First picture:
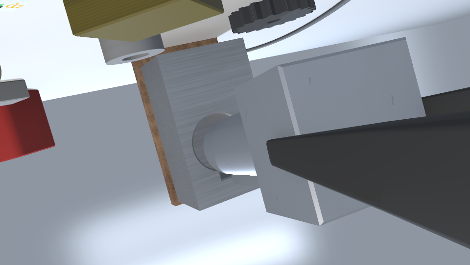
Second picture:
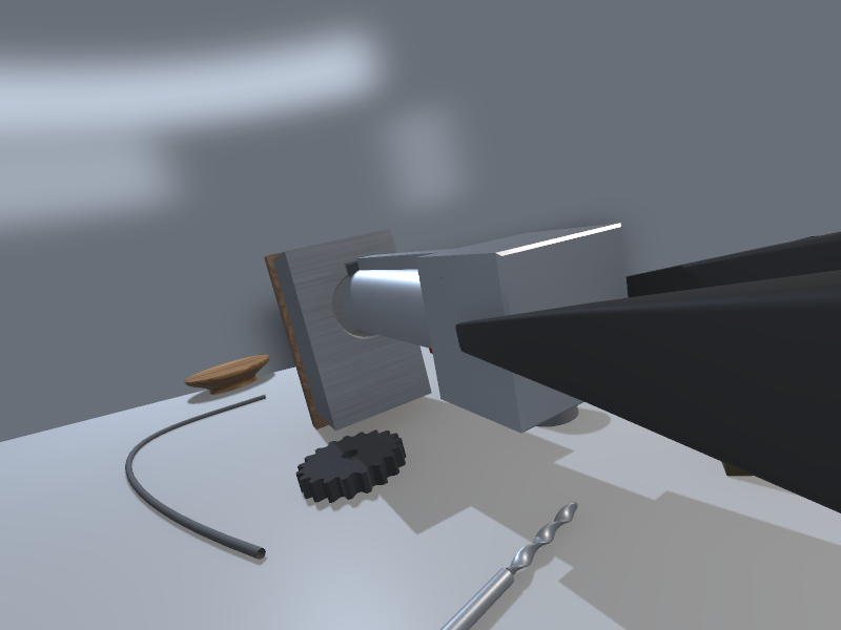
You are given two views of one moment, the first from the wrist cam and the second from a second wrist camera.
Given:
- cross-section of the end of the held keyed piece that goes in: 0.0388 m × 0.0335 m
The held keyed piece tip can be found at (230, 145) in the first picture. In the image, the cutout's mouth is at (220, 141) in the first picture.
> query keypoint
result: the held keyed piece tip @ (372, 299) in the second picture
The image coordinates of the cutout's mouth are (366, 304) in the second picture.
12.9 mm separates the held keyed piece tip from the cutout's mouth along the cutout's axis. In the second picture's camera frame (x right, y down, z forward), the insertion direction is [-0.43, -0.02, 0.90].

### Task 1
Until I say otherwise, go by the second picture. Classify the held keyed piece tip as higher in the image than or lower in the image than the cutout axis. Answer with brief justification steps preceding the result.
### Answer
Tip at (372, 299), cutout at (366, 304)
Gap along the axis ≈ 12.9 mm
Pushed straight in, it lands at (364, 299)
Its miss has a component of 4.7 px toward the top of the picture
Scale that way ≈ 1.86 px/mm
Offset = 4.7 / 1.86 = 2.5 mm
Answer: higher
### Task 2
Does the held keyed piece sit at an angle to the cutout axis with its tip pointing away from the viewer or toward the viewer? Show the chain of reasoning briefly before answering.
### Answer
Tip at (372, 299)
50 mm back along its center line: (422, 305)
If it were straight, that would be at (412, 297)
The difference has a component of 10.4 px away from the viewer
At about 2.18 px/mm, that's 10.4 / 2.18 = 4.8 mm
Its back end leans asin(4.8 / 50) = 6° that way, so its tip points toward the viewer
Answer: toward
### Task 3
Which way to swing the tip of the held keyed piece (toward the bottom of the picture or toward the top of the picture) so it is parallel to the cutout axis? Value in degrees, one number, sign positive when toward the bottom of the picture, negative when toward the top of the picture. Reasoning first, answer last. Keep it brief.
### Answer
Tip at (372, 299)
50 mm back along its center line: (422, 305)
If it were straight, that would be at (412, 297)
The difference has a component of 7.6 px toward the bottom of the picture
At about 2.4 px/mm, that's 7.6 / 2.4 = 3.2 mm
Its back end leans asin(3.2 / 50) = 4° that way, so its tip points toward the top of the picture
Answer: +4
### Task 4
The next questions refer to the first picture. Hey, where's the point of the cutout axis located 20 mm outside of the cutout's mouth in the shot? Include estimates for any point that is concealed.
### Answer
(233, 141)
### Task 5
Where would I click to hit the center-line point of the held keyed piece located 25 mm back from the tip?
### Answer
(244, 143)
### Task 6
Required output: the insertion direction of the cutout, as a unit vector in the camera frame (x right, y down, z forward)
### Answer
[-0.42, 0.02, 0.91]
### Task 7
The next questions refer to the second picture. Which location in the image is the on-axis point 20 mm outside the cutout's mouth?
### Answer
(378, 304)
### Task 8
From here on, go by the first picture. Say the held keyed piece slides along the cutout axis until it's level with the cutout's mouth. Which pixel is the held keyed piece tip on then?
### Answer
(221, 145)
